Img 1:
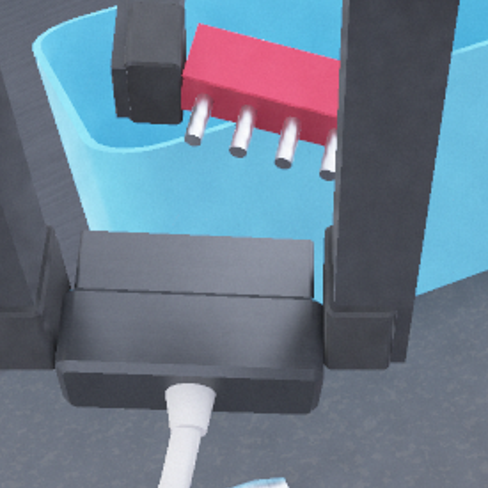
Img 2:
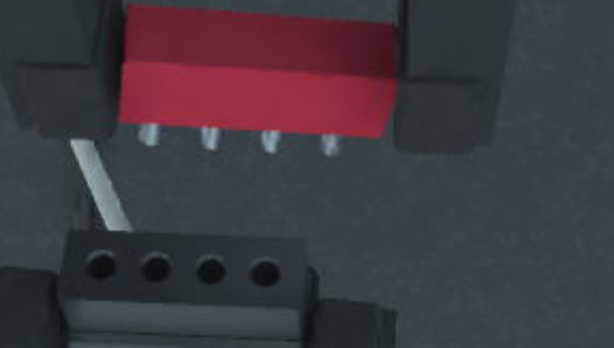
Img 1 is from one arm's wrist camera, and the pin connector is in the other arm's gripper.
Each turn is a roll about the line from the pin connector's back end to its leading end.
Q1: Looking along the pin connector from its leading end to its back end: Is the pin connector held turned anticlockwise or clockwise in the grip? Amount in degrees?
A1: 5.5 degrees clockwise

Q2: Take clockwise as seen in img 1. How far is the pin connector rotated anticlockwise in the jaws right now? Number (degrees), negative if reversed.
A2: -5.5
